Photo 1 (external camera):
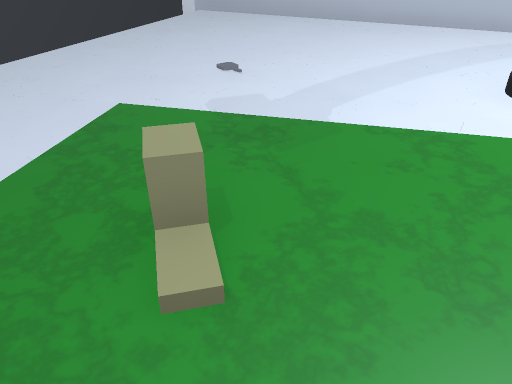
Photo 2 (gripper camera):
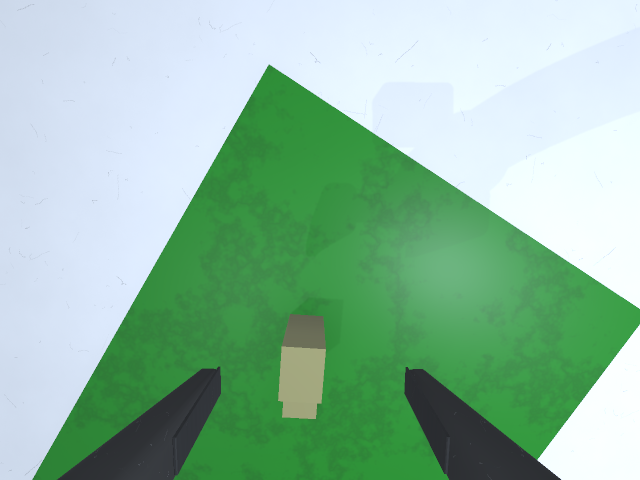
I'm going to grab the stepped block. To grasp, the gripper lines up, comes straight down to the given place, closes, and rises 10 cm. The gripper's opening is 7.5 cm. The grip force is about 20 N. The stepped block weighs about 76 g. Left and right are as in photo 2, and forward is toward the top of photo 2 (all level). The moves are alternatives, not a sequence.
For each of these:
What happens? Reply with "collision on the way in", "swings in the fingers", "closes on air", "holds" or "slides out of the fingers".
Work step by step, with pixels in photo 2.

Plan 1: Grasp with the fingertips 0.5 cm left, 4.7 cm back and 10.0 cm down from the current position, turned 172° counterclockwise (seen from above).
Open fingertips: [262, 349] and [353, 361]
Their height above the table: 2.3 cm
Way in: clear.
The fingers overlap it by 3.3 cm from their tips.
Width at the pads: 2.9 cm
Once gripped, the pads press on it head-on.
Weight: about 76 g
Center of mass: [303, 360], 0.5 cm horizontally from the middle of where it's gripped
The pads can hold that.
Answer: holds

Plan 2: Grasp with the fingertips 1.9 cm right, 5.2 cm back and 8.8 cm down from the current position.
Open fingertips: [290, 369] and [386, 369]
Their height above the table: 3.5 cm
Way in: a finger hits the stepped block at [285, 395].
Answer: collision on the way in

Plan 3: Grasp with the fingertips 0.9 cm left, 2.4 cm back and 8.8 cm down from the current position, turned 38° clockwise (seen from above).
Open fingertips: [263, 305] and [340, 364]
Their height above the table: 3.5 cm
Way in: clear.
The fingers overlap it by 2.1 cm from their tips.
They meet a corner or a slope.
That's too steep for friction to hold.
Answer: slides out of the fingers

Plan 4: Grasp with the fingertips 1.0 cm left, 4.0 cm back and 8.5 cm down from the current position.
Open fingertips: [250, 356] and [350, 356]
Their height above the table: 3.8 cm
Way in: clear.
The fingers overlap it by 1.9 cm from their tips.
Width at the pads: 2.9 cm
Once gripped, the pads press on it head-on.
Weight: about 76 g
Center of mass: [303, 360], 1.2 cm horizontally from the middle of where it's gripped
The pads can hold that.
Answer: holds

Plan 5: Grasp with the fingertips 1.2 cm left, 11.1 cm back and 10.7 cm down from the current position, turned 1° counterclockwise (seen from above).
Open fingertips: [258, 421] and [344, 420]
Their height above the table: 1.6 cm
Way in: clear.
Between the pads: nothing. They close 0.4 cm short of it.
Answer: closes on air
